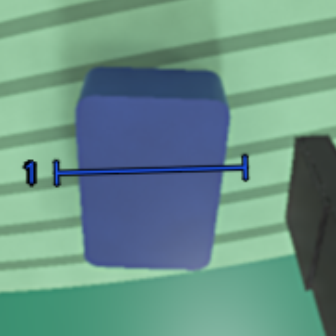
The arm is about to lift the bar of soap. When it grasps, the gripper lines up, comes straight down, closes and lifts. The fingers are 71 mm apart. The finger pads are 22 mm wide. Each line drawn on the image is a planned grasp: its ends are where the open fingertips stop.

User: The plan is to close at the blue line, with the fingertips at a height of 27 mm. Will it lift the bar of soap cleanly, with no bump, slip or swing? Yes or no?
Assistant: No
